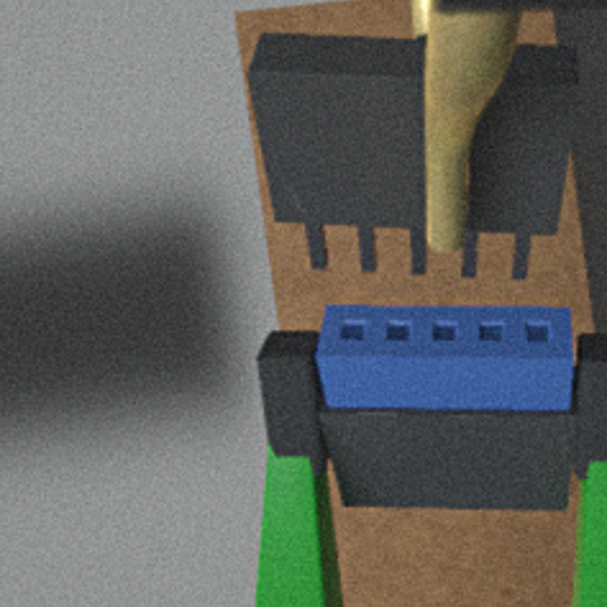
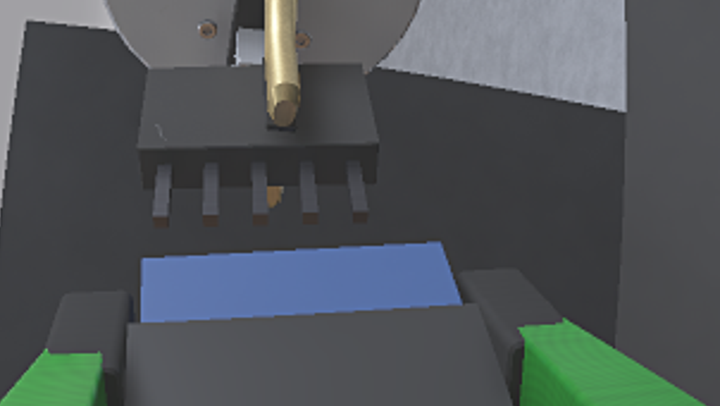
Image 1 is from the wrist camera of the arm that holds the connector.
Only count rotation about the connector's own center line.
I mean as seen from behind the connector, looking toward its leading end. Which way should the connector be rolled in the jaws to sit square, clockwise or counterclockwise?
counterclockwise
